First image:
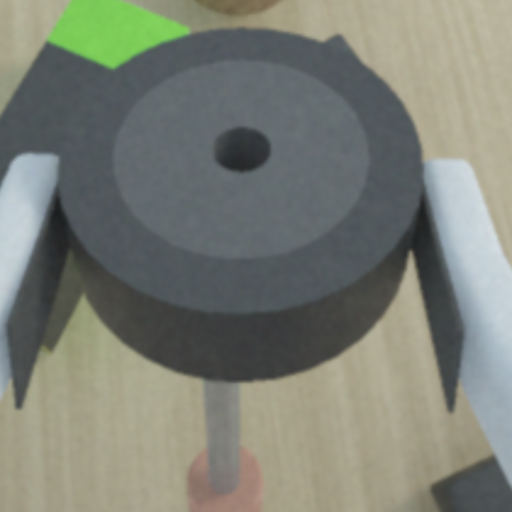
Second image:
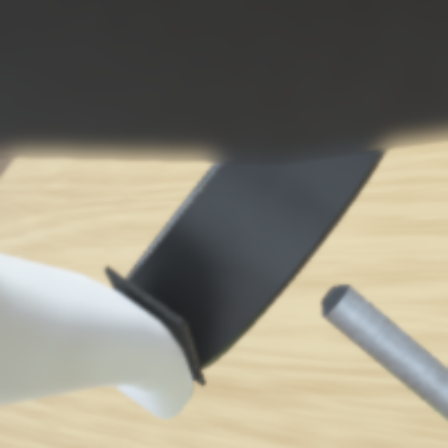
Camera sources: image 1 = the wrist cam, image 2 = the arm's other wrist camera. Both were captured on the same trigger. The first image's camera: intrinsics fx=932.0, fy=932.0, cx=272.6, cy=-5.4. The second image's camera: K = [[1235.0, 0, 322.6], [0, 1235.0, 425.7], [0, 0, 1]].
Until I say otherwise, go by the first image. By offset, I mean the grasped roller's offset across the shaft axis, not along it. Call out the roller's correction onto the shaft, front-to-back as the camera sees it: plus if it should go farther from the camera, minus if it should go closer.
-4.4 mm
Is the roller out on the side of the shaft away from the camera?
Yes
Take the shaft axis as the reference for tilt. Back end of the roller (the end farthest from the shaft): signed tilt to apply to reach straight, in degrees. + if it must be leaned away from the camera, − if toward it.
-2°
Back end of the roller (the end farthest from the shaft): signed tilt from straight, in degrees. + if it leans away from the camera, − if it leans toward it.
2°
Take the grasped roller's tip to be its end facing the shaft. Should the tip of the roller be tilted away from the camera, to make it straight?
Yes
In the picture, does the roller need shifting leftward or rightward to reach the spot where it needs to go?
It needs shifting leftward.
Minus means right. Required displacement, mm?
3.2 mm
